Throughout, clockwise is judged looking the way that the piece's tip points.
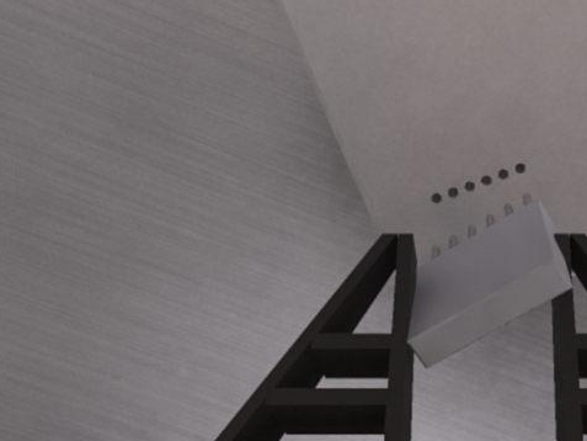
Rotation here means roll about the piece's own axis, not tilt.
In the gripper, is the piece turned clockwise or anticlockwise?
Anticlockwise
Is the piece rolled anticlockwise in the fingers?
Yes
